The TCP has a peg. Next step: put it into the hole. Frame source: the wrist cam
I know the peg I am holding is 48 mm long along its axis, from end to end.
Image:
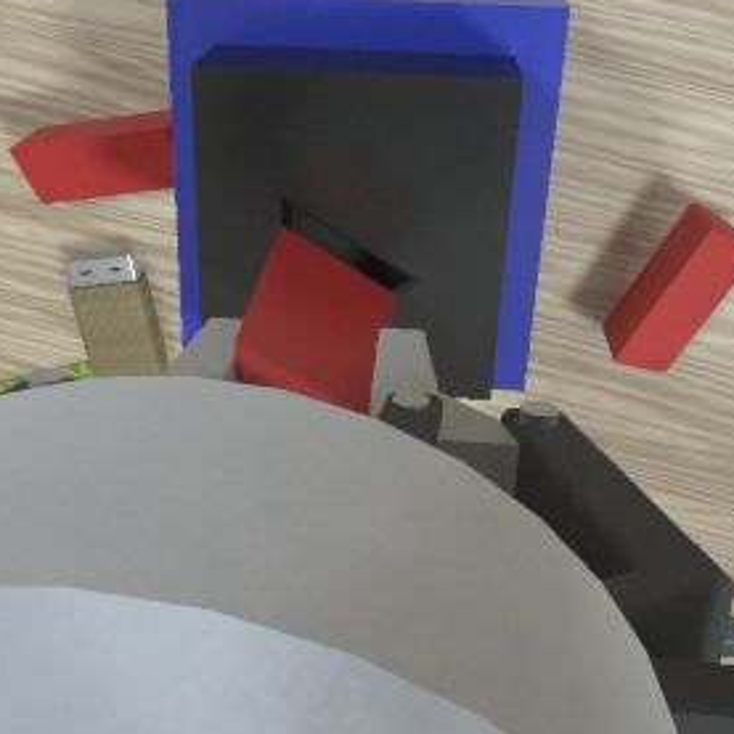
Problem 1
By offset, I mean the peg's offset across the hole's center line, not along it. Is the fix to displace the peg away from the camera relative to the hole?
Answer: Yes

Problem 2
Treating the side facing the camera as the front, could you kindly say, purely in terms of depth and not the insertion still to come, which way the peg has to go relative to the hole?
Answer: Toward the back

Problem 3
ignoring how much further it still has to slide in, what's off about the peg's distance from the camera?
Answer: it's too close
